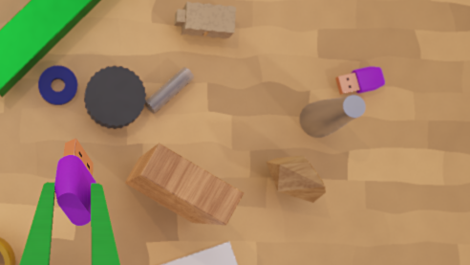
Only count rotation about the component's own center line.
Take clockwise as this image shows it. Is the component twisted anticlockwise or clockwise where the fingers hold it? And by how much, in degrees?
anticlockwise, 31.1°
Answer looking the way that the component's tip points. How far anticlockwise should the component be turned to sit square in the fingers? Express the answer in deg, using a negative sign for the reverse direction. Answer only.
-31.1
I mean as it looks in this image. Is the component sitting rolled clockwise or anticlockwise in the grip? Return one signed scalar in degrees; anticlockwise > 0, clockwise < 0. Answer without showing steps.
31.1
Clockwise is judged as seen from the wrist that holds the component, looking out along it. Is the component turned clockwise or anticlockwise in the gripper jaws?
anticlockwise
